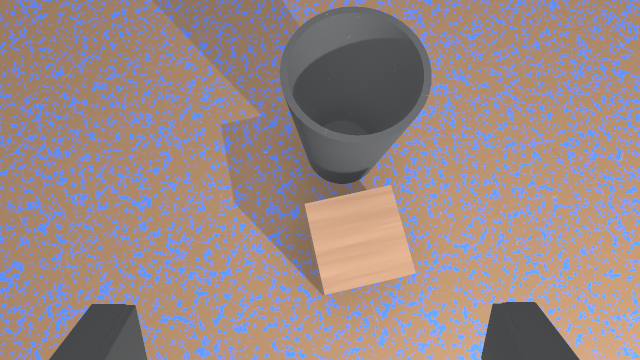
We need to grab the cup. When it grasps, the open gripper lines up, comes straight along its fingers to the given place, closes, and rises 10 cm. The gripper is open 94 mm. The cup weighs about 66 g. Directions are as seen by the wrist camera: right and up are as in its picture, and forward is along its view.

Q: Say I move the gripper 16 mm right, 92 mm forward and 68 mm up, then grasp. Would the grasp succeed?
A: Yes
